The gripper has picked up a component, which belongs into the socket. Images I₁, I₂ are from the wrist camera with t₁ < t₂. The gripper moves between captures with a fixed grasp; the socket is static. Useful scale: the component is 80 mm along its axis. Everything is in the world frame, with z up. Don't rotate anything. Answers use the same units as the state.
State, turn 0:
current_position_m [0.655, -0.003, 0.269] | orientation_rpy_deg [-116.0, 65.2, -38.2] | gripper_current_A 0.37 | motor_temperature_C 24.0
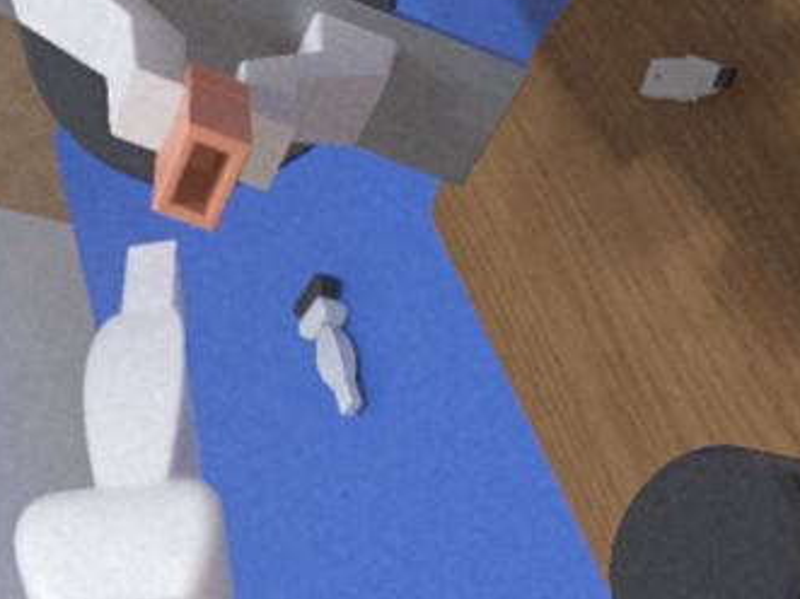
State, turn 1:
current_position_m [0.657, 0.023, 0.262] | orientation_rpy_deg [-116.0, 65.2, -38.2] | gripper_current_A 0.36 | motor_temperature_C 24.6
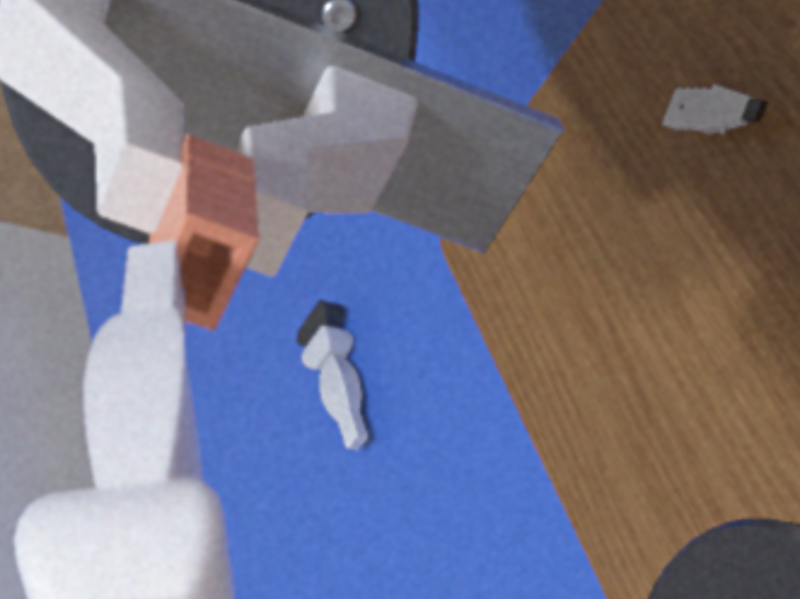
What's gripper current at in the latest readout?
0.36 A
